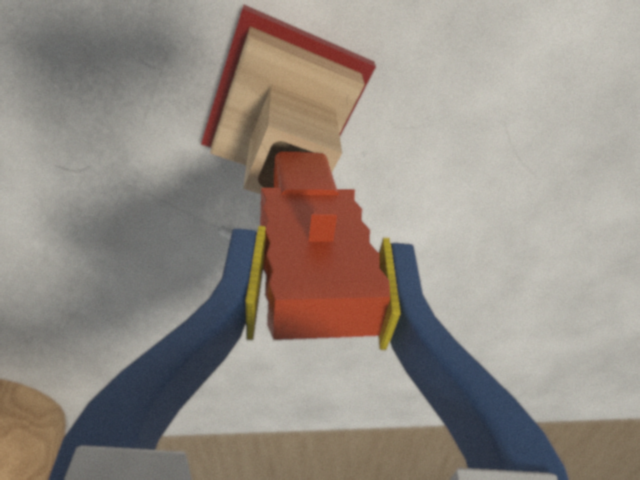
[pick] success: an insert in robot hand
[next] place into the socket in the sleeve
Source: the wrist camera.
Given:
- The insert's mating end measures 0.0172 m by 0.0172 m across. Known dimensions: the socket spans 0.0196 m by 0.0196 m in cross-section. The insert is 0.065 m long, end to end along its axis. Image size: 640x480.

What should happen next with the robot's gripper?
Tilt the insert's rear end 6° left and 4° to the far side, pivoting on its leading end. Roll it 17° clockwise, as seen from its rear end. Shift the insert 0.28 cm left. Then slide it straight in.
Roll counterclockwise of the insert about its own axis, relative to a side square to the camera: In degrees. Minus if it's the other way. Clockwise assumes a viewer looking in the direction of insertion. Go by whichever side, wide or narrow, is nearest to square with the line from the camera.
-15
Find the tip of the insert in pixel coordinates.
(299, 174)
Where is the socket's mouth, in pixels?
(291, 171)
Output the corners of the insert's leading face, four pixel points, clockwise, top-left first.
(276, 151), (326, 152), (321, 194), (274, 194)
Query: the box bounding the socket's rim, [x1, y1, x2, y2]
[254, 137, 329, 201]
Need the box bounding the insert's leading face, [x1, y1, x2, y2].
[274, 151, 326, 194]
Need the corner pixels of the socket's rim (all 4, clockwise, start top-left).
(274, 137), (329, 157), (307, 201), (254, 184)
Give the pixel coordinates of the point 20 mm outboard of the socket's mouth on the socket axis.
(291, 207)
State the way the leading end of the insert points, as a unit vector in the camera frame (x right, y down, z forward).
[-0.14, -0.61, 0.78]
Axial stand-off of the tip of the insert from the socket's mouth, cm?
0.16 cm
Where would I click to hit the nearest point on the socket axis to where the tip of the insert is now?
(291, 174)
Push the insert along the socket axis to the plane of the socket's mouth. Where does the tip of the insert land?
(299, 171)
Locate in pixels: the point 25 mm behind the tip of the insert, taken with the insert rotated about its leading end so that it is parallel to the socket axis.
(300, 221)
